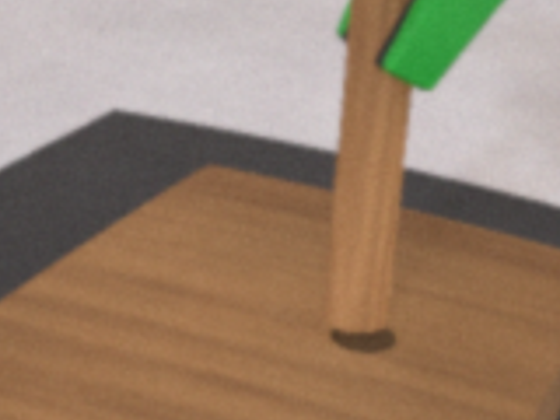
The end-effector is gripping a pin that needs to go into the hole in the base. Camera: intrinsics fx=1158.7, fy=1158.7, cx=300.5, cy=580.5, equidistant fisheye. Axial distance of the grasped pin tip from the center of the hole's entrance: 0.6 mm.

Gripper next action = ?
Tilt the pin's tail end 5° toward the camera, pivoting on its tip. Shift the pin 1.6 mm right and 3.7 mm toward the camera. Then slide it straight in.
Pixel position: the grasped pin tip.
(354, 320)
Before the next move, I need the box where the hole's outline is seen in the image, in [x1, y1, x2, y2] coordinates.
[330, 321, 396, 353]
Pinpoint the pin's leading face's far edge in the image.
(355, 308)
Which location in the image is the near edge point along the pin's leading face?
(352, 332)
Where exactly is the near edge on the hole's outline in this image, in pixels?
(361, 352)
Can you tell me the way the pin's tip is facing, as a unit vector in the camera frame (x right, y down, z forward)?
[-0.07, 0.81, 0.58]
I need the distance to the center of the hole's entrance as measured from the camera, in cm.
17.1 cm
